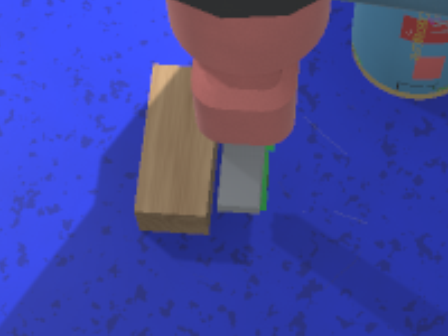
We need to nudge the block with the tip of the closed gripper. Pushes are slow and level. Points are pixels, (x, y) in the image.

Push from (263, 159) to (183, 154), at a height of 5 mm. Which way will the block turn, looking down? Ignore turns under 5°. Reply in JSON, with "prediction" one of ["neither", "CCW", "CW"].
{"prediction": "neither"}
